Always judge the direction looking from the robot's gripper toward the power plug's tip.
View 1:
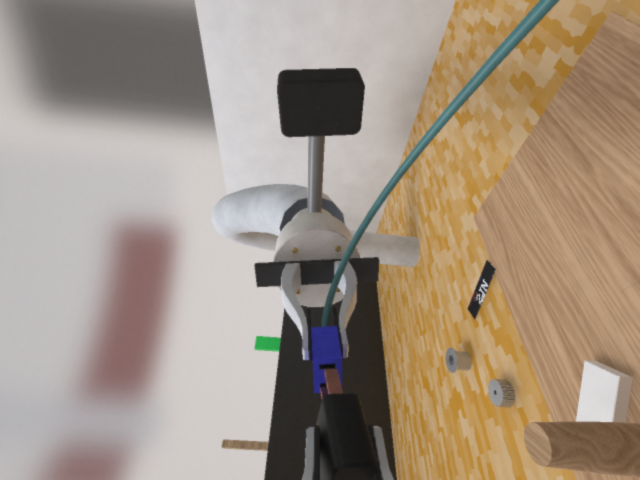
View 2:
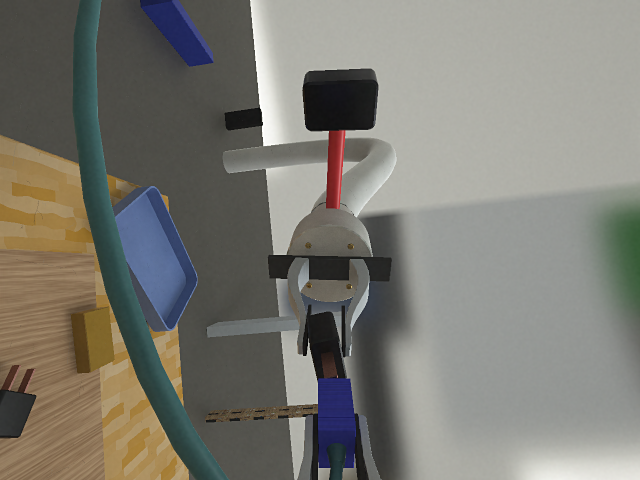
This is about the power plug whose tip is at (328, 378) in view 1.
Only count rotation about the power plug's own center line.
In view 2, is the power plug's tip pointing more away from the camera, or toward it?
toward
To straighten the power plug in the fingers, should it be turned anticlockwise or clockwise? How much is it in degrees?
anticlockwise, 11°
